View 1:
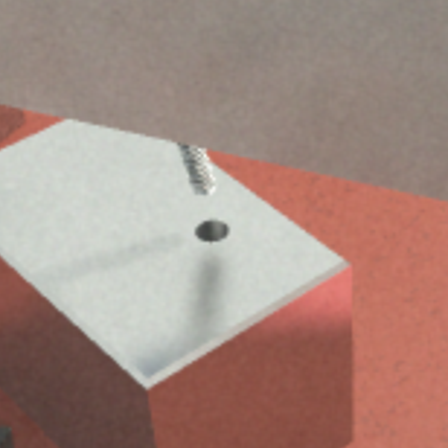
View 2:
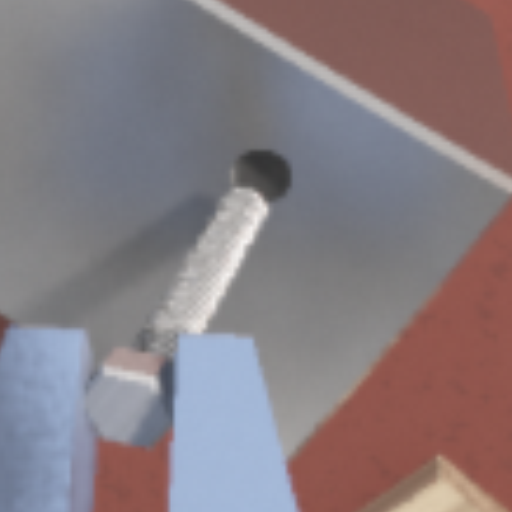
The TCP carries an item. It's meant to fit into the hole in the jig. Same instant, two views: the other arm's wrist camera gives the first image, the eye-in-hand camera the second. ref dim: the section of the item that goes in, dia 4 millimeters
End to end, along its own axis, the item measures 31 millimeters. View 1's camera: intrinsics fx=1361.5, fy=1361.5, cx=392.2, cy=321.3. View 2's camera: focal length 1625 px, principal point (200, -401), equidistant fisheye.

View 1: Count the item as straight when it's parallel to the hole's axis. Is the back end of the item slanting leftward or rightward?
It slants leftward.
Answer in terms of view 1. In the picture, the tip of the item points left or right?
right
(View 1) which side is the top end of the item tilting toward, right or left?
left
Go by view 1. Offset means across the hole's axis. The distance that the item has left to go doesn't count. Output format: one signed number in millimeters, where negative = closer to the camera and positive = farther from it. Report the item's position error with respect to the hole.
1.2
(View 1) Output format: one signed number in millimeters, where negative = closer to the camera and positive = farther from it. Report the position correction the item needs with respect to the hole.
-1.2
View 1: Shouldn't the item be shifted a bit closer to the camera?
Yes
